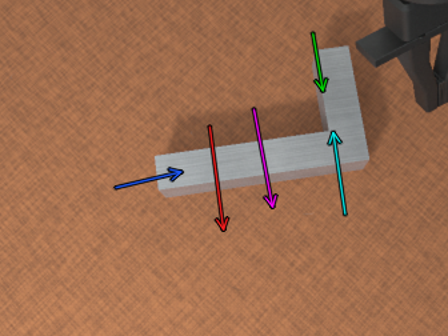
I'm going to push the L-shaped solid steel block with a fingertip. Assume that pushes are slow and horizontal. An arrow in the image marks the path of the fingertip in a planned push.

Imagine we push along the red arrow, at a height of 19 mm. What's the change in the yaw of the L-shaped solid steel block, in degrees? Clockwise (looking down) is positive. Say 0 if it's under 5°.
-37
